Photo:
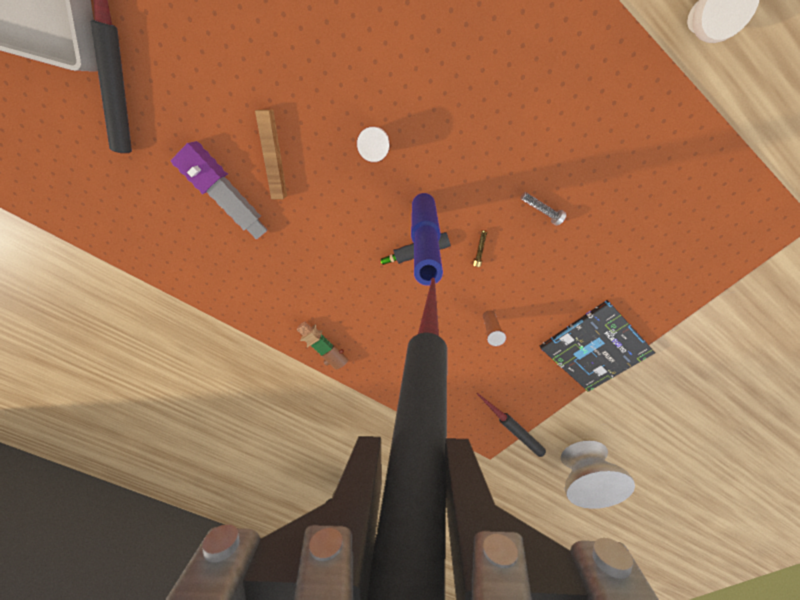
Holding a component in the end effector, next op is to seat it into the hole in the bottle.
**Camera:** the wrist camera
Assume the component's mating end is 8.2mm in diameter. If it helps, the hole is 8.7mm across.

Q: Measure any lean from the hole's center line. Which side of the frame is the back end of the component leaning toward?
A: Left
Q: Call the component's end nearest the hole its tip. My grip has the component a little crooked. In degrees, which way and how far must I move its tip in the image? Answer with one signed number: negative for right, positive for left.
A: 5°
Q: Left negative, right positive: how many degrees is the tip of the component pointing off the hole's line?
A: 5°
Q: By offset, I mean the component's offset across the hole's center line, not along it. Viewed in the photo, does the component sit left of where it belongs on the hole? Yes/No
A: No
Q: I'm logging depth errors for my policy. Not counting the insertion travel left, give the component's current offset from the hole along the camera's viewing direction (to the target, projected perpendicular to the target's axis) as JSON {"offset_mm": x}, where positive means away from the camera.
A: {"offset_mm": -2.8}
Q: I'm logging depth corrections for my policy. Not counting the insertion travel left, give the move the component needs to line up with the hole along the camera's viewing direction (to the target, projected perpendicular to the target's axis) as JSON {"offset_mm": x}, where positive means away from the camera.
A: {"offset_mm": 2.8}
